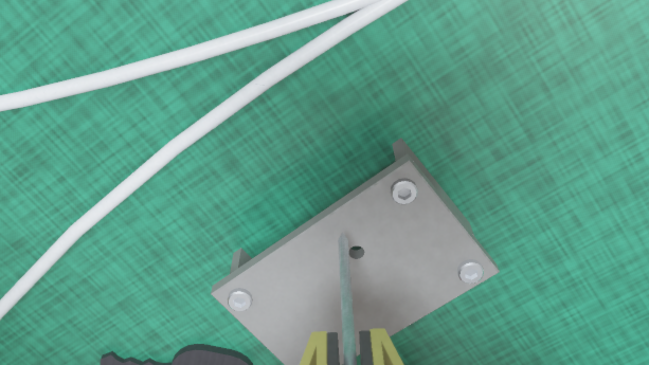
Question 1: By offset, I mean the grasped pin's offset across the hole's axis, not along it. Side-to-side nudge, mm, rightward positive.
3.1 mm
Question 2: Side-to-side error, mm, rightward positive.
-3.1 mm
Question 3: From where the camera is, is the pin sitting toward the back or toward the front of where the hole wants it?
front
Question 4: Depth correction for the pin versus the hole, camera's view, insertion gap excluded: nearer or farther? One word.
farther
